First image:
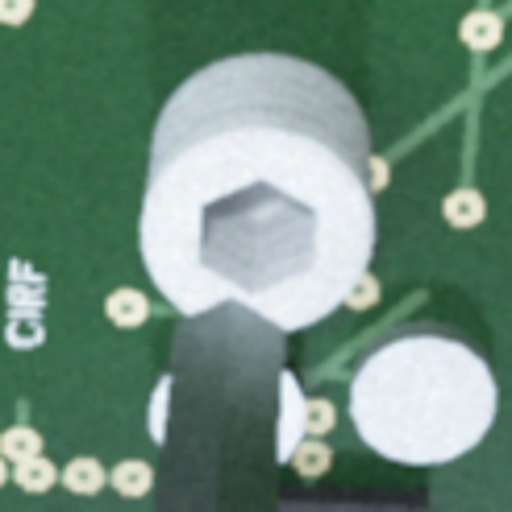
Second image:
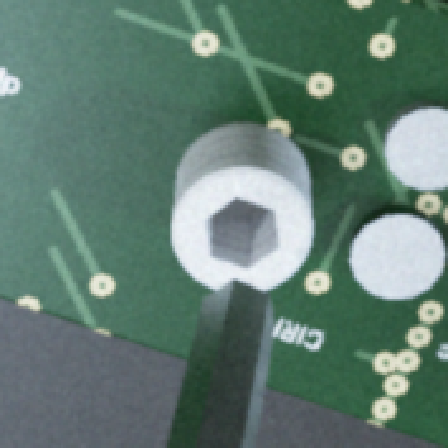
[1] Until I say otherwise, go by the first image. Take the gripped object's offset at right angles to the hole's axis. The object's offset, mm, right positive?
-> -1.0 mm
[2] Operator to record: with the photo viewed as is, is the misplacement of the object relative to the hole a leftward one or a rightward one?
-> Leftward
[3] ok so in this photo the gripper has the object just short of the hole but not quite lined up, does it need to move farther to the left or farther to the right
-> farther to the right
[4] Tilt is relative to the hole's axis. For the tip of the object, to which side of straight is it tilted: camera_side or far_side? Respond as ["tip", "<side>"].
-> ["tip", "far_side"]
